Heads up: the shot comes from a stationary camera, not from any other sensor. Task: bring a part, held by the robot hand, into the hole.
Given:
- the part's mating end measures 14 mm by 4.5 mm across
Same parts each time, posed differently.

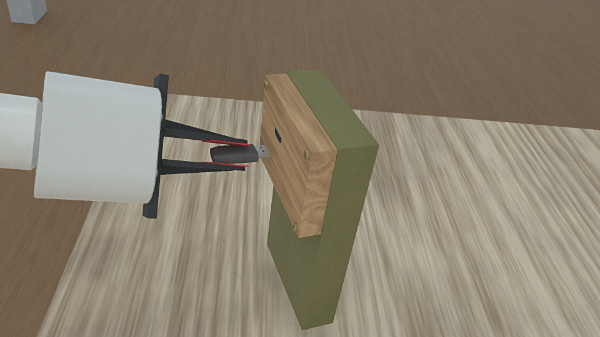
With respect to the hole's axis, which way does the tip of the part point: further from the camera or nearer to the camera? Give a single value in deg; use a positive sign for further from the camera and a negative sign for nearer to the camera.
-2
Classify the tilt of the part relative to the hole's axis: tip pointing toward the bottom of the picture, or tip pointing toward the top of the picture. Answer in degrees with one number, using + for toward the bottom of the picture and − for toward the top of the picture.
3
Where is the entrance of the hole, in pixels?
(278, 136)
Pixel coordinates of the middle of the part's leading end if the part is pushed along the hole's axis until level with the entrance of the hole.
(277, 150)
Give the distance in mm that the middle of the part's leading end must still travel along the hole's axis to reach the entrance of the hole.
6.9 mm

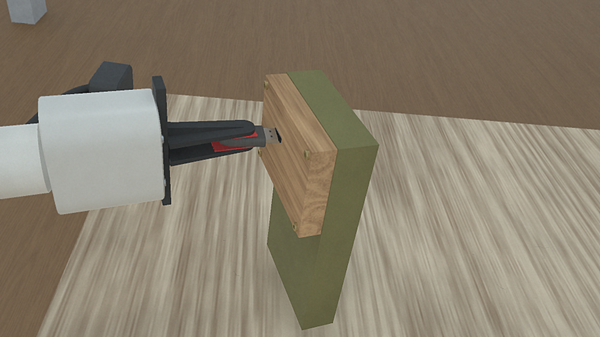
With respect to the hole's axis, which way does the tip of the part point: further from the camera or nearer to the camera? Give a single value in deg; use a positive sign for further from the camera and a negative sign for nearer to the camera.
-5
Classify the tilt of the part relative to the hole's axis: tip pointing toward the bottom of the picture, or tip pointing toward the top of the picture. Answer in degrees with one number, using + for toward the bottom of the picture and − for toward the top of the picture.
7
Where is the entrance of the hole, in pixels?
(278, 136)
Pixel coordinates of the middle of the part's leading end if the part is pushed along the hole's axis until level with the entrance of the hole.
(278, 136)
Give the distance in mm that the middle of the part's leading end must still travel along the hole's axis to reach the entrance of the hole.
1.2 mm

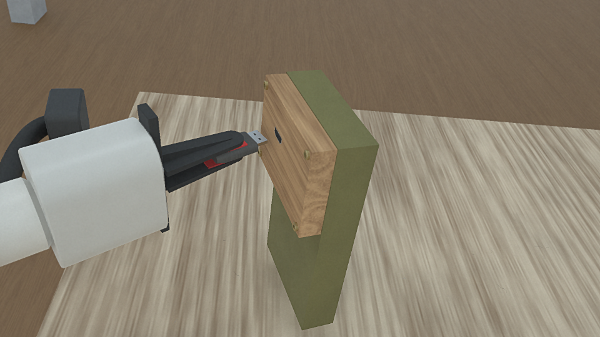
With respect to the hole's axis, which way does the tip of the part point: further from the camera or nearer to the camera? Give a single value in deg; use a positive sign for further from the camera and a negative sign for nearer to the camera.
12
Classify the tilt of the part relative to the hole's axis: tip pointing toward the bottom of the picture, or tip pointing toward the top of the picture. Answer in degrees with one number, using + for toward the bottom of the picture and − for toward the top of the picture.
-12
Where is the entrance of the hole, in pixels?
(278, 136)
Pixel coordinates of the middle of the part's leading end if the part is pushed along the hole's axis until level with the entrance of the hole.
(278, 135)
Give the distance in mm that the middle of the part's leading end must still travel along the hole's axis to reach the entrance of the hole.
11.5 mm

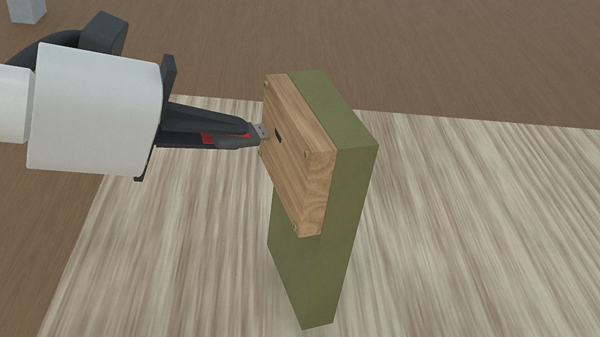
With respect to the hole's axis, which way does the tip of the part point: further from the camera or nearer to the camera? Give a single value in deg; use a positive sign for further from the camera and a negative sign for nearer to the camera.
14
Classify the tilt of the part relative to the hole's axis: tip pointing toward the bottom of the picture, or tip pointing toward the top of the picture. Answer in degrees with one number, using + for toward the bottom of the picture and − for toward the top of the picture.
-1
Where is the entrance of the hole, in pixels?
(278, 136)
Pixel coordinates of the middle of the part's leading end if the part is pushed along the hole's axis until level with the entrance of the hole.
(277, 131)
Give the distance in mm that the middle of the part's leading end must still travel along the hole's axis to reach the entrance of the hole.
8.2 mm

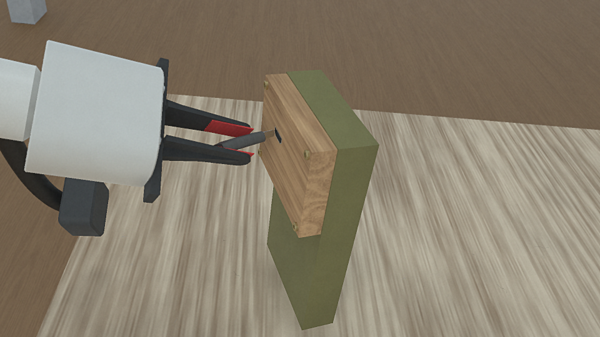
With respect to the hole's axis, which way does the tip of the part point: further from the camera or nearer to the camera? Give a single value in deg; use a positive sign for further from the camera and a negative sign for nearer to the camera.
14
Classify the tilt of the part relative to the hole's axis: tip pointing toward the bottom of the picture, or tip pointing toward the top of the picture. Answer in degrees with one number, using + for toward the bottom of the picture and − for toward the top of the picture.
-9
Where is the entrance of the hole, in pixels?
(278, 136)
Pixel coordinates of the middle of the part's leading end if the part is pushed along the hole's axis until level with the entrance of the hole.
(279, 132)
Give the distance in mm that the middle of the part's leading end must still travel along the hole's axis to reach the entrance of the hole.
7.3 mm

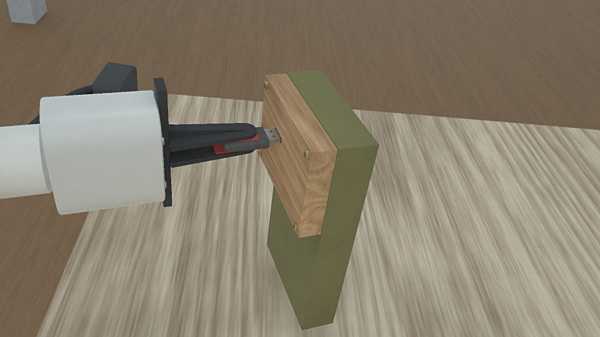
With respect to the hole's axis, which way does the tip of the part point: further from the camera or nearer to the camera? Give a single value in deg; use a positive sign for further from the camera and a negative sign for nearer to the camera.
0
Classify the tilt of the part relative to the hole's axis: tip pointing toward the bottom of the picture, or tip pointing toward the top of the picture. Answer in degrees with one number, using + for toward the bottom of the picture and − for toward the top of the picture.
0
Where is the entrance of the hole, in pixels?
(278, 136)
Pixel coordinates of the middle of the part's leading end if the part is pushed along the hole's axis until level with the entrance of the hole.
(278, 136)
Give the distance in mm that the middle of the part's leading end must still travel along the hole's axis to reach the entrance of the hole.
0.2 mm

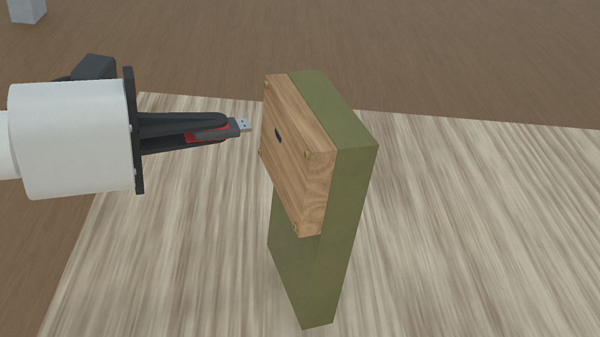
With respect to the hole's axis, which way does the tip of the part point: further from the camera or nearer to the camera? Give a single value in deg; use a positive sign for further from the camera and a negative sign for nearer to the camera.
1
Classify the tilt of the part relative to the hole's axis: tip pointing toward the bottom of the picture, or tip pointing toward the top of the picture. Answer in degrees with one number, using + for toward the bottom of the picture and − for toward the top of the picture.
0
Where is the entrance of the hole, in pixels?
(278, 136)
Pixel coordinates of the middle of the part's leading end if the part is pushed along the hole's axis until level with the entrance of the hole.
(271, 123)
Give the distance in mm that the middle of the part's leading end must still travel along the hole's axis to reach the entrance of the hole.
16.8 mm

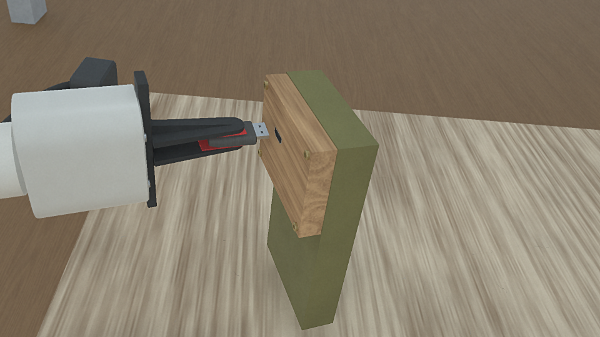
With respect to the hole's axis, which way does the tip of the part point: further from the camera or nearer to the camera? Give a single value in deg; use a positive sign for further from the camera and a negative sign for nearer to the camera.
-3
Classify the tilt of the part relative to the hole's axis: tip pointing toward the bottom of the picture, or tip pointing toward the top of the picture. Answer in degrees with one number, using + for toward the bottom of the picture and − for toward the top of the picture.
1
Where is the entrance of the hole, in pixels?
(278, 136)
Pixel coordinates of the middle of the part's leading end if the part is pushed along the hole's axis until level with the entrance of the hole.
(283, 129)
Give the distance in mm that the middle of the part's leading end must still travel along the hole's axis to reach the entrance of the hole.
11.7 mm
